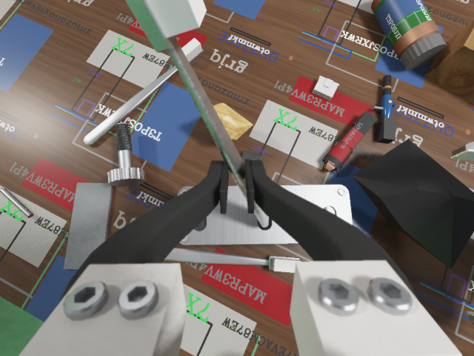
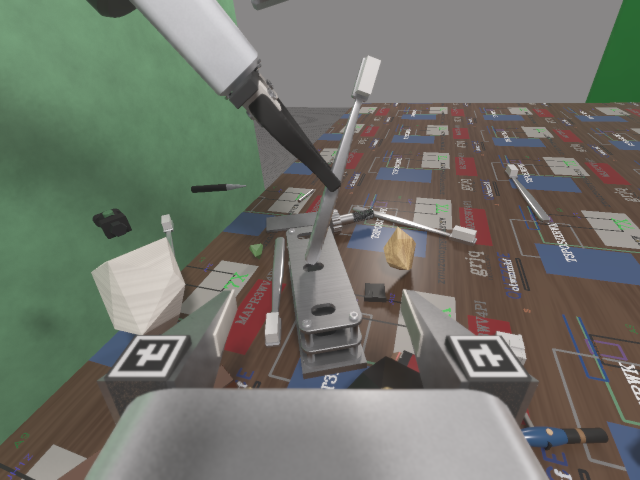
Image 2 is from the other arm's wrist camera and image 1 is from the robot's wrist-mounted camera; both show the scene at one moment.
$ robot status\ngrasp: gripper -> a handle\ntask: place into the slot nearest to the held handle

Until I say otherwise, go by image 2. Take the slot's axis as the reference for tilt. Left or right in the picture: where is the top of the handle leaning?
Right

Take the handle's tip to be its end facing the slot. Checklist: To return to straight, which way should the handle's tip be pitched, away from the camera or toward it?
The tip should be pitched 21° away from the camera.

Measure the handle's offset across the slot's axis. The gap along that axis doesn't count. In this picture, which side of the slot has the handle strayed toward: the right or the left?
It has strayed toward the left.
